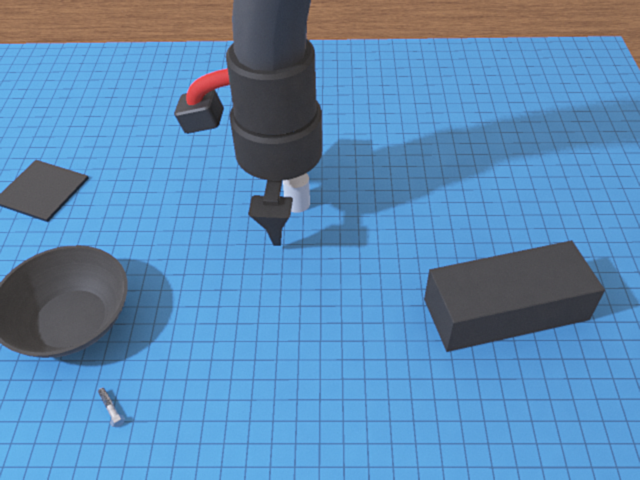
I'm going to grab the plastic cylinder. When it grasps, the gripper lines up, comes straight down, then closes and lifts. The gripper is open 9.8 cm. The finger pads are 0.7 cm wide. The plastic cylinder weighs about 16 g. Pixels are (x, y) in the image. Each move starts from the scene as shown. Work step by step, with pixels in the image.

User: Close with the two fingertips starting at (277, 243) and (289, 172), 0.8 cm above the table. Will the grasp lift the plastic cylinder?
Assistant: Way in: clear.
The fingers overlap it by 2.7 cm from their tips.
They meet a corner or a slope.
That's too steep for friction to hold.
Answer: No

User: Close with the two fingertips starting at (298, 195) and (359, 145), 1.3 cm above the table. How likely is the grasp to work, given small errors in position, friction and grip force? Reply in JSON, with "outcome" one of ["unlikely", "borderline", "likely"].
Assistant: Way in: a finger hits the plastic cylinder at (293, 180).
Answer: {"outcome": "unlikely"}

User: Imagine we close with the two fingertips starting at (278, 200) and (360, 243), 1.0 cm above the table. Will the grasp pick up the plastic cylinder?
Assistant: Way in: clear.
The fingers overlap it by 2.5 cm from their tips.
They only catch its edge, so the first finger pushes it aside.
Answer: No

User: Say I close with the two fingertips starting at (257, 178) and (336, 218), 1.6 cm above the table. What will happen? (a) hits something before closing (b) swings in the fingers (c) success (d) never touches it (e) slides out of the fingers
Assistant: Way in: clear.
The fingers overlap it by 1.8 cm from their tips.
Width at the pads: 2.4 cm
Once gripped, the pads press on it about 15° from head-on.
Weight: about 16 g
Center of mass: (296, 191), 0.7 cm horizontally from the middle of where it's gripped
The pads can hold that.
Answer: c

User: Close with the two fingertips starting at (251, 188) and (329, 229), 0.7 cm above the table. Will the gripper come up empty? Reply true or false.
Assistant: Way in: clear.
The fingers overlap it by 2.7 cm from their tips.
They meet a corner or a slope.
That's too steep for friction to hold.
Answer: true
